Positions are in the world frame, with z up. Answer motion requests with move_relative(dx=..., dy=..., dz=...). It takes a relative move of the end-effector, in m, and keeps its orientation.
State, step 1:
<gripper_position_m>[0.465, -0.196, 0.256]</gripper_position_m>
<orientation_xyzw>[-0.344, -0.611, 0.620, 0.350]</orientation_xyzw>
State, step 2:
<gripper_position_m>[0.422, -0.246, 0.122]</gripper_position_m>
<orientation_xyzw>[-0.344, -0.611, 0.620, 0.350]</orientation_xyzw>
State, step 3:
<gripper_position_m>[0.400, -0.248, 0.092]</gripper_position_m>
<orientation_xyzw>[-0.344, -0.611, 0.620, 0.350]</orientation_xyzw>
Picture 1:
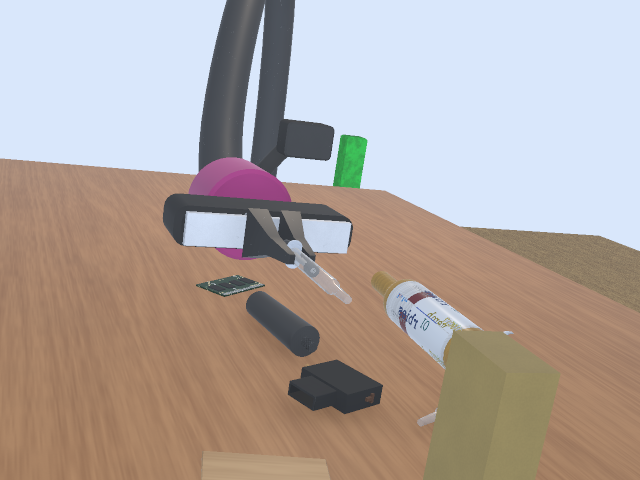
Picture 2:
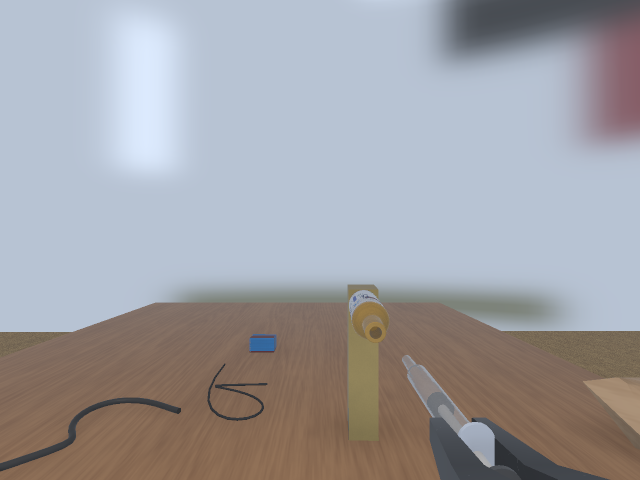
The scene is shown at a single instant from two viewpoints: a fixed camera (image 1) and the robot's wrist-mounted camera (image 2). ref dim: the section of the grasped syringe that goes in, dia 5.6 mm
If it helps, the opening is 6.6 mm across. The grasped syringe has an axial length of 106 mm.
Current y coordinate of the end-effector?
-0.248 m
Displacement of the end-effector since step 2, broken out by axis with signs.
[-0.022, -0.002, -0.030]
